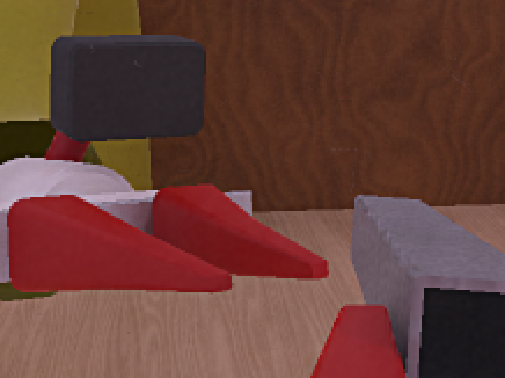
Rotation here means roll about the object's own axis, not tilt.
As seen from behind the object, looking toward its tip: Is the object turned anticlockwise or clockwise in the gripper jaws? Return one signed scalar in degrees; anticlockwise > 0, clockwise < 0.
-4.5
